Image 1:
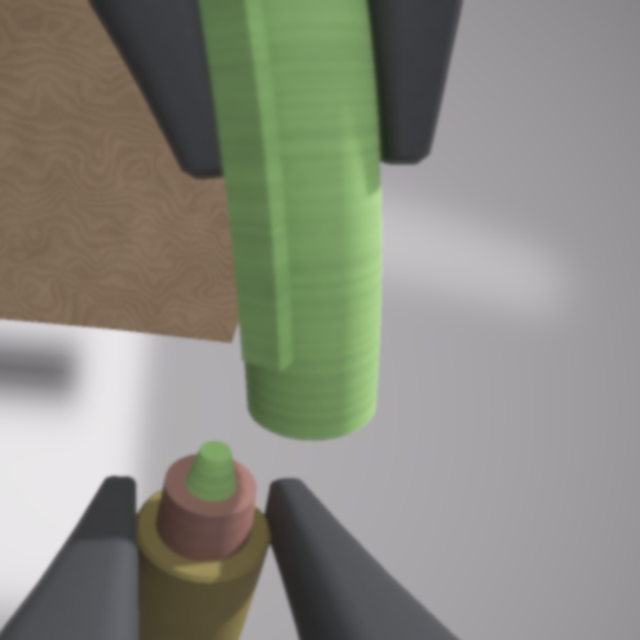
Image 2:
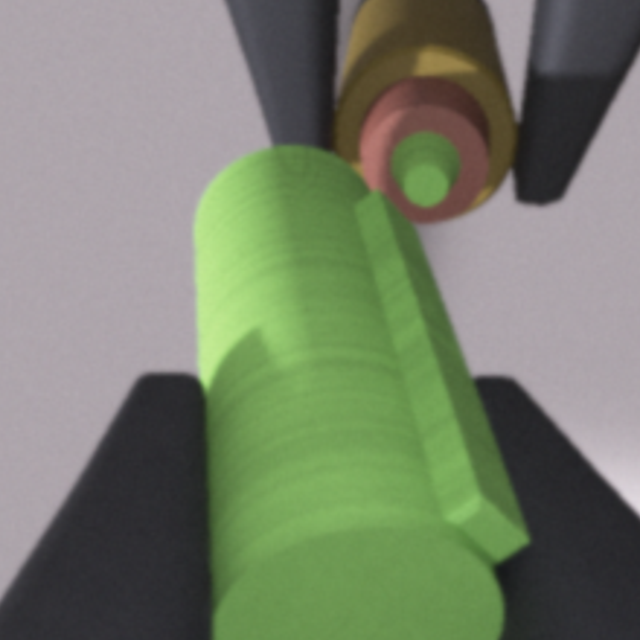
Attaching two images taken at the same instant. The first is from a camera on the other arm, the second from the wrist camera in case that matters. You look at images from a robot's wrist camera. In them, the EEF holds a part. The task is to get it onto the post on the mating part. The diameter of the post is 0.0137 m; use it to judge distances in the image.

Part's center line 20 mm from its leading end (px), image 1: (308, 253)
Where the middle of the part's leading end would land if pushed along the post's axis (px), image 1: (302, 436)
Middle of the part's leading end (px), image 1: (311, 404)

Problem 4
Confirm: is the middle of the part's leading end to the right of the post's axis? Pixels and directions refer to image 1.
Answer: Yes

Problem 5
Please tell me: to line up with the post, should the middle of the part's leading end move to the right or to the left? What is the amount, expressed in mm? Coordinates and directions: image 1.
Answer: 10.7 mm left
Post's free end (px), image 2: (425, 185)

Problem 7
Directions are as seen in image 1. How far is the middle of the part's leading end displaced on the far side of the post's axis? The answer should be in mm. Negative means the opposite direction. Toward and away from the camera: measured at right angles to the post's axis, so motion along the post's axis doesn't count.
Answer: +6.8

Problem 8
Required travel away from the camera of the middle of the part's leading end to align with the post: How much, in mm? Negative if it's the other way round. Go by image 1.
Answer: -6.8
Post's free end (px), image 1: (215, 450)
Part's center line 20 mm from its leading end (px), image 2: (309, 349)

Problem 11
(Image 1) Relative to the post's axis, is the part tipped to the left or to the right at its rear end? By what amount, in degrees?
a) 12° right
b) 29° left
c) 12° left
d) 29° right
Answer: c

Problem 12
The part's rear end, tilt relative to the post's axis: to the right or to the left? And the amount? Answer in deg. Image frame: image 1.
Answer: 12° left
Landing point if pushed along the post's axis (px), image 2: (293, 206)
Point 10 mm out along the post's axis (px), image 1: (226, 384)
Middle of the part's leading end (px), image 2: (287, 228)
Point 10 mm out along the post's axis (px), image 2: (426, 227)

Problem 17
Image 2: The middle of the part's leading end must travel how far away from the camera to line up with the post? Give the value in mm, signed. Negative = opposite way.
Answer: -3.8

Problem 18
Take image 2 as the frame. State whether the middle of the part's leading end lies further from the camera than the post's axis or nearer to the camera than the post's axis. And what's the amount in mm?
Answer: 3.8 mm further
